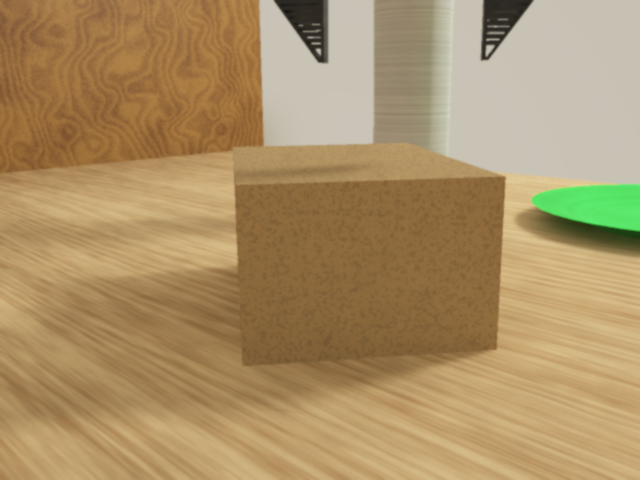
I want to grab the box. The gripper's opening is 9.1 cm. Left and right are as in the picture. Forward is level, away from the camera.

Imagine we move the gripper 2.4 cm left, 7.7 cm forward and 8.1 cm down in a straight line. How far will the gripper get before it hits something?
About 8.0 cm
